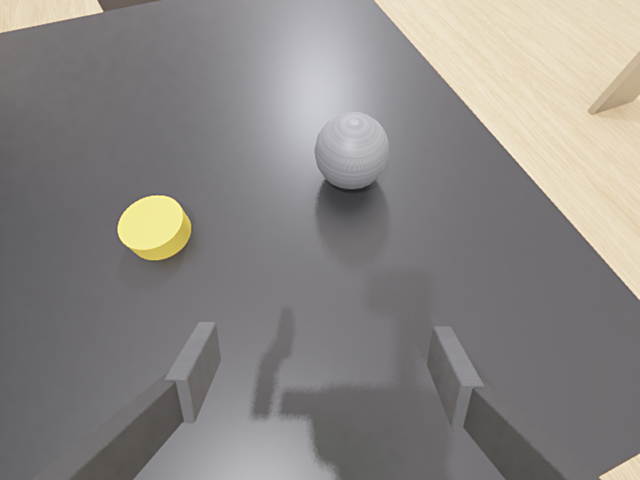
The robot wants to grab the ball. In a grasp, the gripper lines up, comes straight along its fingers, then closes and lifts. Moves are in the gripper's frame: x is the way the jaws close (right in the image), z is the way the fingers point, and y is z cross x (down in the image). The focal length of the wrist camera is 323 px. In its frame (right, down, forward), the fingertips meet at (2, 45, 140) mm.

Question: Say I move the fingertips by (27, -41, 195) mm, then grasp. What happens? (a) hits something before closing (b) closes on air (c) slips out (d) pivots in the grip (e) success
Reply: e
